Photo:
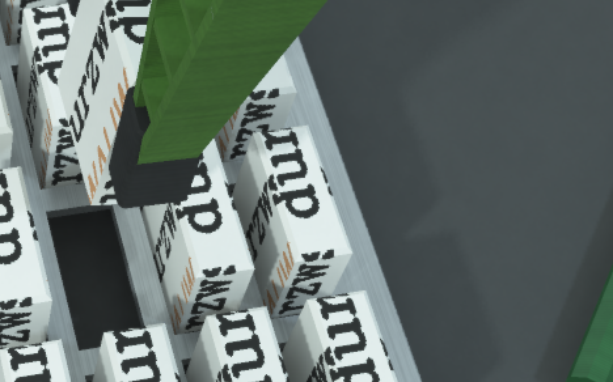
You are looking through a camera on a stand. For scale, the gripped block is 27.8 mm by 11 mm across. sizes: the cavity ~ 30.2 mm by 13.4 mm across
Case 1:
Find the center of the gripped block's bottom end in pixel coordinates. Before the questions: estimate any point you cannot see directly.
[102, 143]
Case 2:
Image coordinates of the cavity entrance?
[95, 274]
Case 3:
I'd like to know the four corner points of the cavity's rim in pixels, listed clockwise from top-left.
[45, 211], [111, 201], [148, 339], [78, 350]
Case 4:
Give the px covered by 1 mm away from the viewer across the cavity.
4.6
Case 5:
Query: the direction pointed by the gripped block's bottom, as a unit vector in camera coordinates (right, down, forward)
[-0.17, 0.62, 0.76]
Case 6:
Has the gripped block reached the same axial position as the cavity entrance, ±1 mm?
No
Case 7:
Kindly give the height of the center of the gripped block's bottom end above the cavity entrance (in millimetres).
34 mm
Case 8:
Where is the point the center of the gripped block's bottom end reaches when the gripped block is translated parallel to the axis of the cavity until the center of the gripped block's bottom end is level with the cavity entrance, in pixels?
[84, 237]
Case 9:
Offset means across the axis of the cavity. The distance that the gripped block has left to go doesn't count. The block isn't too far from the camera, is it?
Yes, it is.
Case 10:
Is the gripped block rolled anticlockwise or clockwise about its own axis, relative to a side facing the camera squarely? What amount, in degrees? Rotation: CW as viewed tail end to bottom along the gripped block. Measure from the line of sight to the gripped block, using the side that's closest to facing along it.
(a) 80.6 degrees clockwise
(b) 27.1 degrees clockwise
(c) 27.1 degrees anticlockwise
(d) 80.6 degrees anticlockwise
c
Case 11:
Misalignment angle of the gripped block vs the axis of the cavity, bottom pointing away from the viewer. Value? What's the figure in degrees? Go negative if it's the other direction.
-8.7
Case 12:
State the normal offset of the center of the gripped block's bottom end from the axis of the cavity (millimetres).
8 mm
